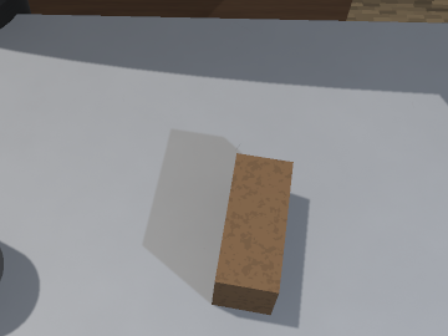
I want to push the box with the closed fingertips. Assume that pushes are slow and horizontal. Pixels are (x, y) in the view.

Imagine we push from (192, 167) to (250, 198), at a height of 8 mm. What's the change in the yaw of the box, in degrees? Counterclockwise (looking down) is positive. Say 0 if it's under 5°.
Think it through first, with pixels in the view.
In the view, it goes mostly right.
The center of mass is at (253, 232). Projected to the push's height, it's at (251, 238).
The push's line passes above the center of mass.
Pushing right, above the center of mass, turns it clockwise.
Answer: -26
